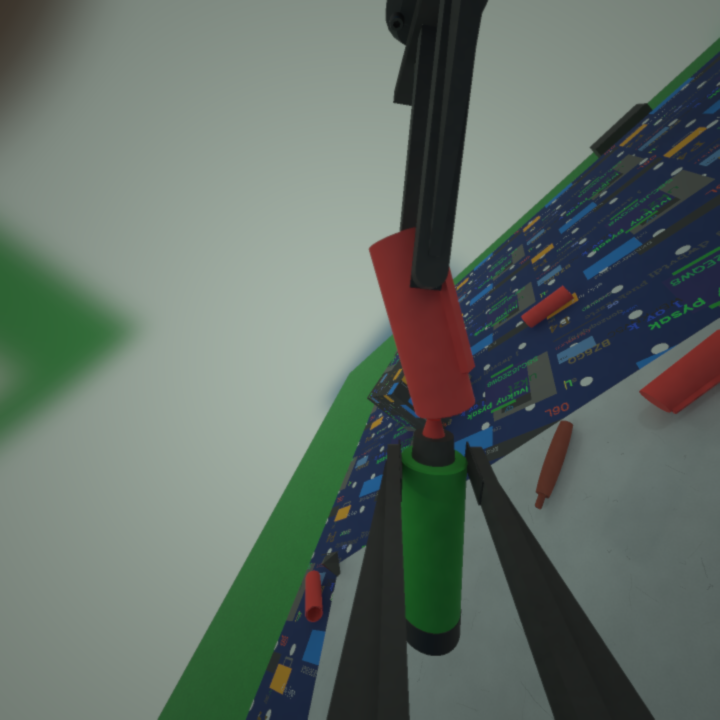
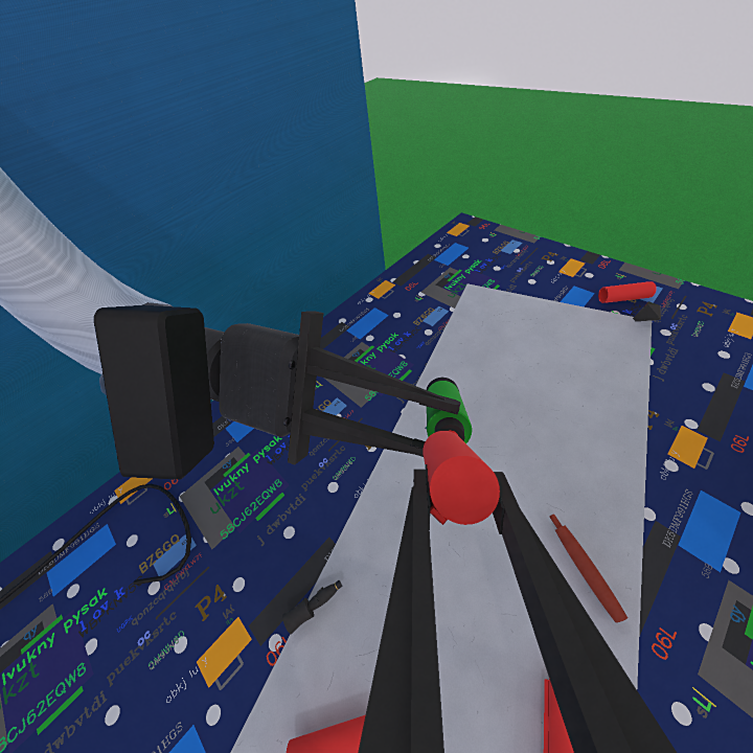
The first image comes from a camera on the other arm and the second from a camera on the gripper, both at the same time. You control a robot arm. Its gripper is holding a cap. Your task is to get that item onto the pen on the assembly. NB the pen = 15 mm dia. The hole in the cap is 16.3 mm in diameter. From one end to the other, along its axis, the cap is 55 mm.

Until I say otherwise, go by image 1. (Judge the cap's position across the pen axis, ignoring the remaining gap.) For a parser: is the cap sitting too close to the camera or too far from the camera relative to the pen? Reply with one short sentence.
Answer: It is too close to the camera.
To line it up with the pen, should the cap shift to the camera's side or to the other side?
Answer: the other side
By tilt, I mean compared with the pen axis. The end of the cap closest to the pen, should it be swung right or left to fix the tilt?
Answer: It should be swung left.
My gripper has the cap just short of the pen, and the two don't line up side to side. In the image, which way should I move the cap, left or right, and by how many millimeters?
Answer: Left, 3 mm
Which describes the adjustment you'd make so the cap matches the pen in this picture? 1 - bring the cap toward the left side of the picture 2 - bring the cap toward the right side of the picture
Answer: 1
